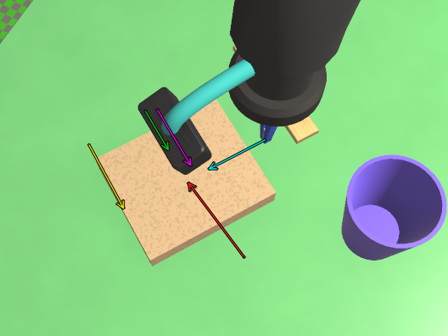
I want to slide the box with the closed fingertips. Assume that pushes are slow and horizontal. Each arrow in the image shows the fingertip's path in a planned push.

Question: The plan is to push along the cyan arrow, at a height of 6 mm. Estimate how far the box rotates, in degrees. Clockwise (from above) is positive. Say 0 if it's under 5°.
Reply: 0
